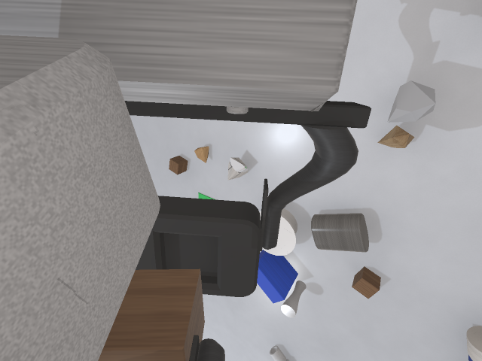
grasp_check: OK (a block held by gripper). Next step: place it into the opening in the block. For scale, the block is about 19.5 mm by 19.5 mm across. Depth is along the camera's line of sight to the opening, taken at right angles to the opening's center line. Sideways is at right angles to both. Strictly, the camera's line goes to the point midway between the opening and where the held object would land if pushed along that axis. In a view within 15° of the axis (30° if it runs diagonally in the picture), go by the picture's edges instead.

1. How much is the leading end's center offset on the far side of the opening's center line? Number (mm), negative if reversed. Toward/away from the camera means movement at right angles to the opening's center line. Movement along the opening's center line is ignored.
-5.6

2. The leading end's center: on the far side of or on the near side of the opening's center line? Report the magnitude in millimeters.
Near side, 5.6 mm

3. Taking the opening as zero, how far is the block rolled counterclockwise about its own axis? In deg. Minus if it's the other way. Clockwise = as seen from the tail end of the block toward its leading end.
3

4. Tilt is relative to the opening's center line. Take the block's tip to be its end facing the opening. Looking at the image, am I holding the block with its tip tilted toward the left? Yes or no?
Yes

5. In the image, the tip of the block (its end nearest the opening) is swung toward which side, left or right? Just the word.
left
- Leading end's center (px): [167, 296]
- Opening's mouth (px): [188, 262]
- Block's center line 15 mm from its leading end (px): [148, 354]
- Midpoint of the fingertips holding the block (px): [152, 349]
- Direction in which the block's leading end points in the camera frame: [-0.01, -0.36, 0.93]
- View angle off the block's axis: 50°
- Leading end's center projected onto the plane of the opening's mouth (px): [188, 249]
